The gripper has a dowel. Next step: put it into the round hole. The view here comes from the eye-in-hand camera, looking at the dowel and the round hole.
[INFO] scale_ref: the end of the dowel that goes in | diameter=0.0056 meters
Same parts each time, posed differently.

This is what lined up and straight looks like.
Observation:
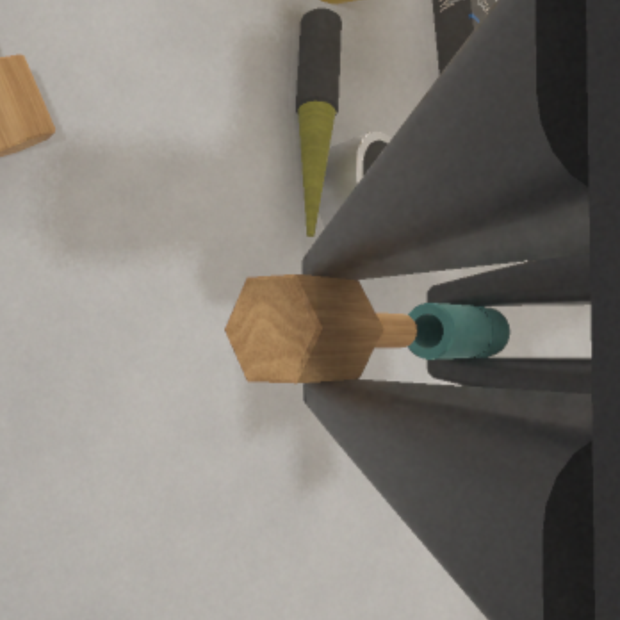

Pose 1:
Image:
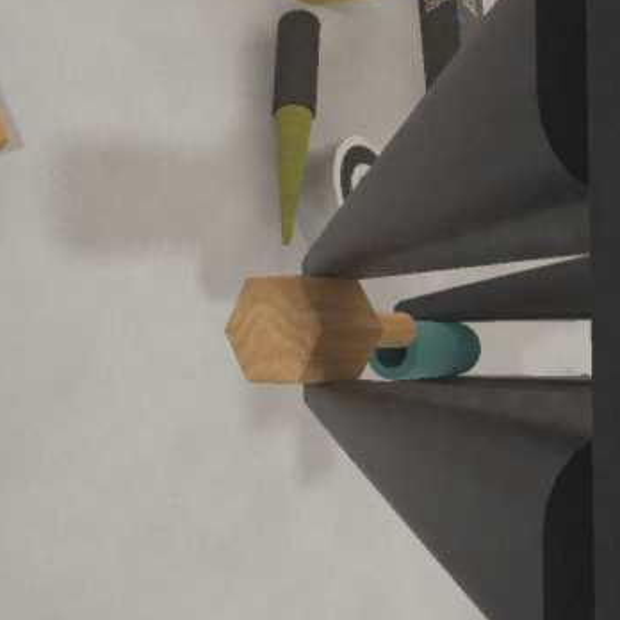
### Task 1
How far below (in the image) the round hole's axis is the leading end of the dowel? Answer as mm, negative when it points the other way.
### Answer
-3

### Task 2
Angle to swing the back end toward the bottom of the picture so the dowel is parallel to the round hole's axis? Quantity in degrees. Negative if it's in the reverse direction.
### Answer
0
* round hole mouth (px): [390, 350]
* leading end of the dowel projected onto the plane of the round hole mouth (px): [401, 329]

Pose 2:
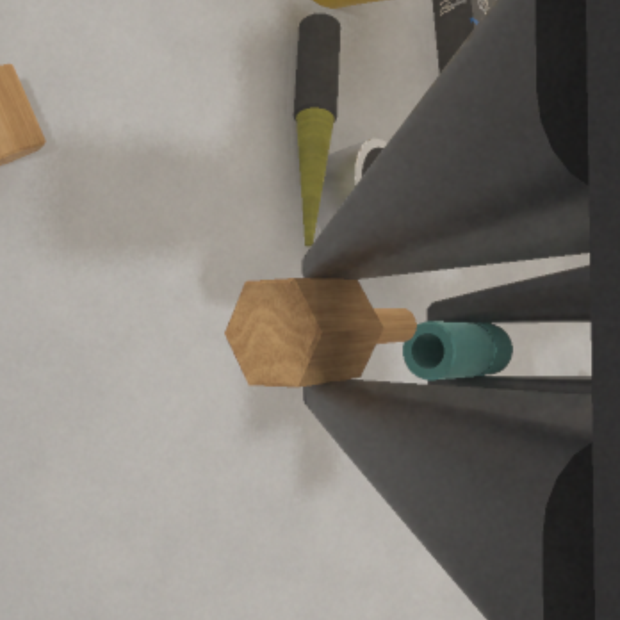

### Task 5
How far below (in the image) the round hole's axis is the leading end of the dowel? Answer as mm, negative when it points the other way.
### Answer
-4

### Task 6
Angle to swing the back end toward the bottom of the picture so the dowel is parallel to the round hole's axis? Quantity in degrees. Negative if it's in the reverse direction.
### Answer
-2
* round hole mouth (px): [427, 350]
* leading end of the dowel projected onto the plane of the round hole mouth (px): [417, 325]

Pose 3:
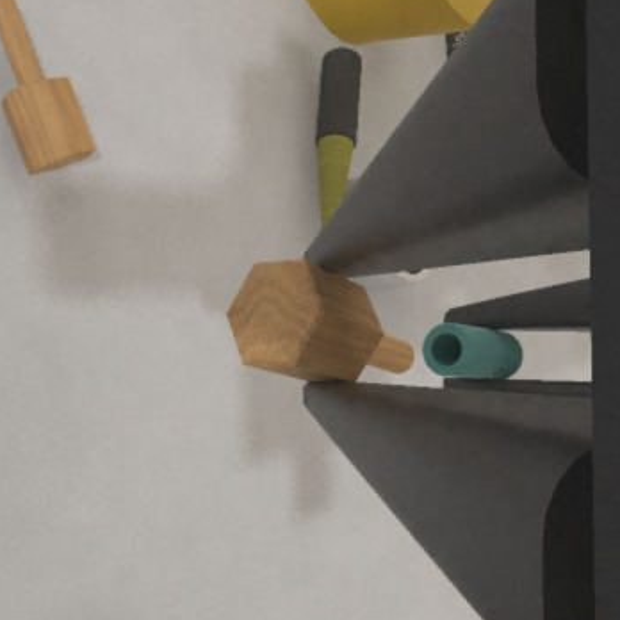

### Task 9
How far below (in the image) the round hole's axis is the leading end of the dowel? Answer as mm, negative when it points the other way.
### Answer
2

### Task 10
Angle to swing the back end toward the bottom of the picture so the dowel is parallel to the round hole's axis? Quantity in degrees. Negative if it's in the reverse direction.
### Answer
7
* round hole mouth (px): [446, 349]
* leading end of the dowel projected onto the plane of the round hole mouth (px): [447, 361]
